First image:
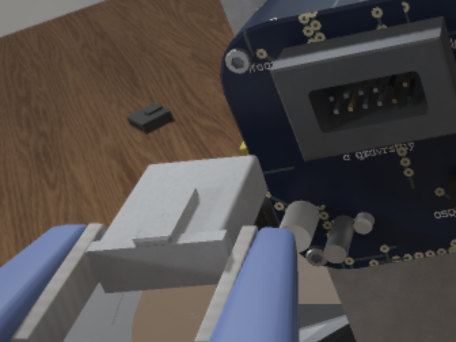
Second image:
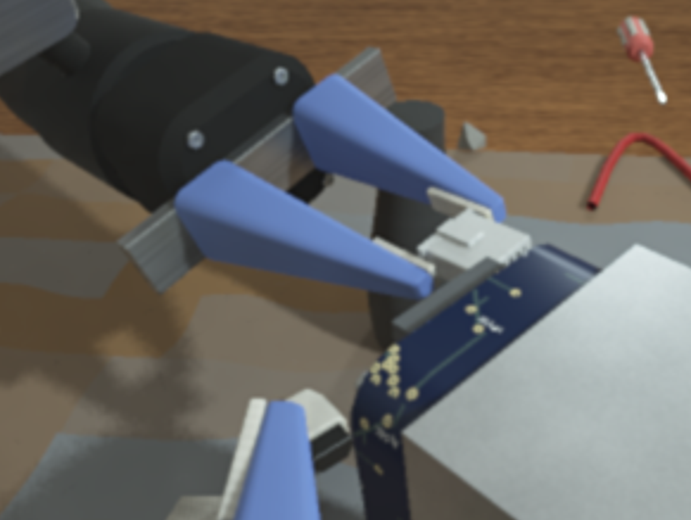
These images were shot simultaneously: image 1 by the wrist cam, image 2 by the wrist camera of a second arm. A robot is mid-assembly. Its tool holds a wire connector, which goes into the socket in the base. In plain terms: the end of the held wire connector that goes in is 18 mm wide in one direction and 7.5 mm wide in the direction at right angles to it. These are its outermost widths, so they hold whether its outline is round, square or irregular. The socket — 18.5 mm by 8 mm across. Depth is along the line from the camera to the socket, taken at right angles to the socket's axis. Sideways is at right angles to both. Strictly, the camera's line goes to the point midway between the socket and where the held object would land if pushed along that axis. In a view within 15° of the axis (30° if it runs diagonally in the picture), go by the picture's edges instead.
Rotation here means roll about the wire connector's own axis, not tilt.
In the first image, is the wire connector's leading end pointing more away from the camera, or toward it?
Away
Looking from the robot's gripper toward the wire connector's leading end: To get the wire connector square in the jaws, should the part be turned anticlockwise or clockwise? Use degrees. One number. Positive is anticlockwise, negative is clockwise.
-7
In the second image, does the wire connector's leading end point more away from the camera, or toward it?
Toward
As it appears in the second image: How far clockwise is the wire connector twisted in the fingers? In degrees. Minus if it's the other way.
7
